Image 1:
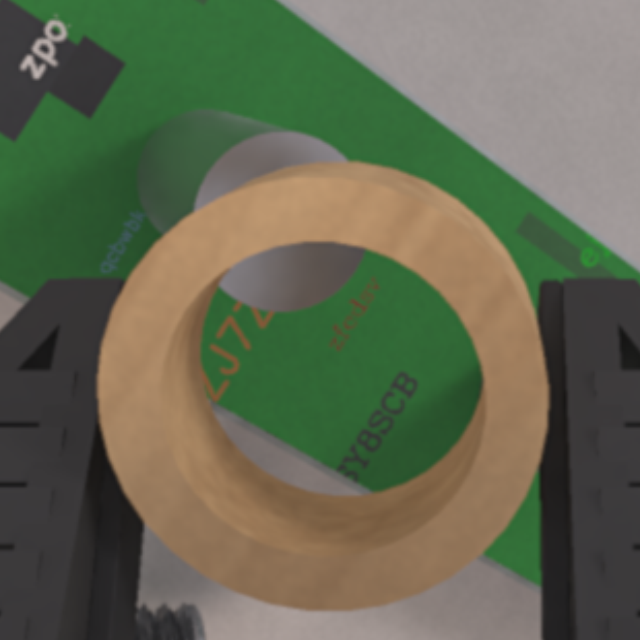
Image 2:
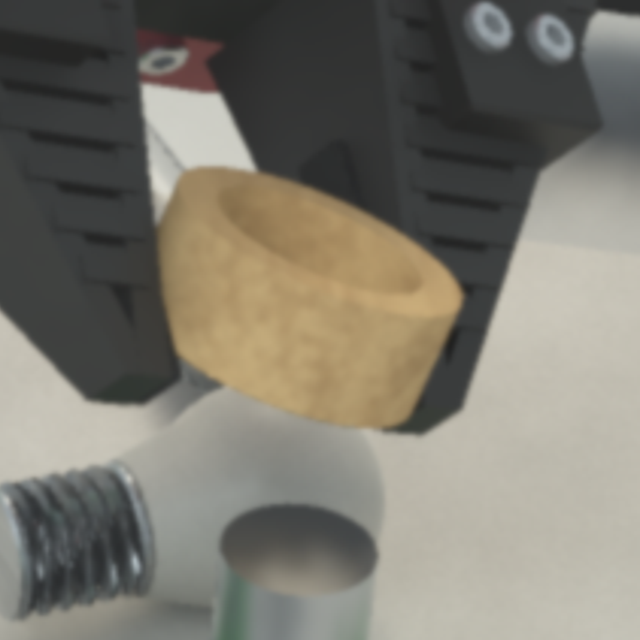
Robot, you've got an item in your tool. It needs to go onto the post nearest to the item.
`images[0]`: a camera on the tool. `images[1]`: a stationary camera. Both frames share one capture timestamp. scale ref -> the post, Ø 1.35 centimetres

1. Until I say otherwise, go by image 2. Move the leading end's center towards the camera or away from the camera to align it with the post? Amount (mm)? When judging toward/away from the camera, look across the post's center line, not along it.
Towards, 5.6 mm
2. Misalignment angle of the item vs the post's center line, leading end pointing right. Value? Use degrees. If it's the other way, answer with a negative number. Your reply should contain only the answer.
-18
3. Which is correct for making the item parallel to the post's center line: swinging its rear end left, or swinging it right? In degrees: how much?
Left, 18°
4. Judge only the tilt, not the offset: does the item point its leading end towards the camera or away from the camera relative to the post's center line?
Towards
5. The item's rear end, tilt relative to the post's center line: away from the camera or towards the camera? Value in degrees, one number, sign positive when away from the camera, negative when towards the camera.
13
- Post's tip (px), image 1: (284, 223)
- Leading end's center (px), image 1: (343, 360)
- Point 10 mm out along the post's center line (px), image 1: (318, 242)
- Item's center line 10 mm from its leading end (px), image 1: (325, 400)
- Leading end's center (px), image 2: (269, 351)
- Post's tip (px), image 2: (299, 548)
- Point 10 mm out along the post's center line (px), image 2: (308, 450)
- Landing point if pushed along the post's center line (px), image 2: (255, 507)
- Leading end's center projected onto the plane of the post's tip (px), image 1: (285, 313)
